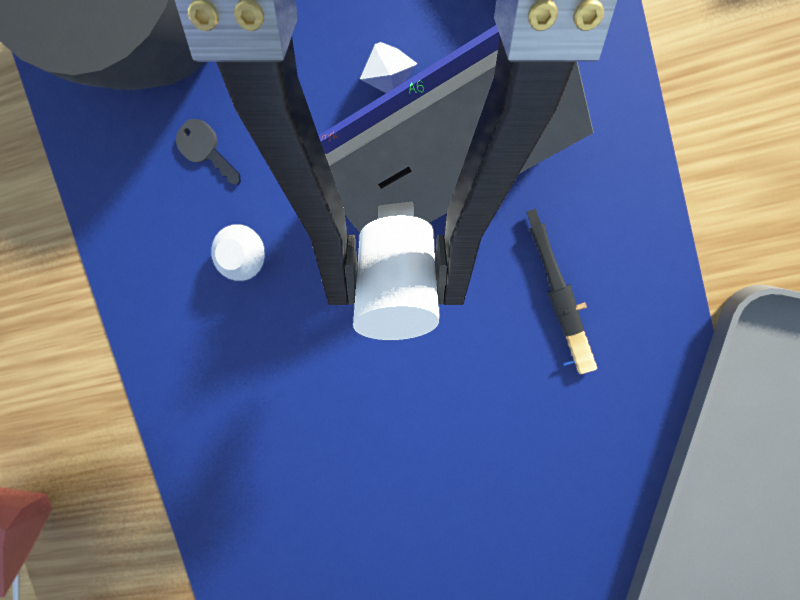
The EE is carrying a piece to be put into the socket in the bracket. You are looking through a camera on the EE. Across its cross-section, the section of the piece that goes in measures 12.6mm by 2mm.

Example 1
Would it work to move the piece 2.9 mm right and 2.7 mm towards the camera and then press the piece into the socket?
No. Swing the piece's back end 12° right, pivoting on its tip. Twist it 19° counterclockwise, as seen from its back end. Then make that move, and guide it straight in.
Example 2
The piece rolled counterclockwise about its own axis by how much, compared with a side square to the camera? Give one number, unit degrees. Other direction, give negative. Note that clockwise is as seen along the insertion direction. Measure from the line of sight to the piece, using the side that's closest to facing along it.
8
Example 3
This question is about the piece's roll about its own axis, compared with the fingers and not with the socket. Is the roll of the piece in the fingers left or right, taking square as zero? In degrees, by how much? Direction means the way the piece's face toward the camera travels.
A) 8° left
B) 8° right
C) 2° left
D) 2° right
A
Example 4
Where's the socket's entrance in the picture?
[394, 177]
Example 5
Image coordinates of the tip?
[395, 205]
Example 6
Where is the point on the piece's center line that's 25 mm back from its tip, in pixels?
[395, 254]
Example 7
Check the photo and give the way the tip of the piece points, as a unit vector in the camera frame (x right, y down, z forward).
[0.00, -0.75, 0.66]
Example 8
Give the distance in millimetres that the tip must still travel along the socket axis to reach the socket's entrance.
12.2 mm
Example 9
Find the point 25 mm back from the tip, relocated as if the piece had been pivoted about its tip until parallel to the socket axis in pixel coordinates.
[411, 250]
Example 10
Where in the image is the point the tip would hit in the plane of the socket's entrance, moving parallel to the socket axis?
[389, 186]
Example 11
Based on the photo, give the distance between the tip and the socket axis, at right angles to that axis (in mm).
4.0
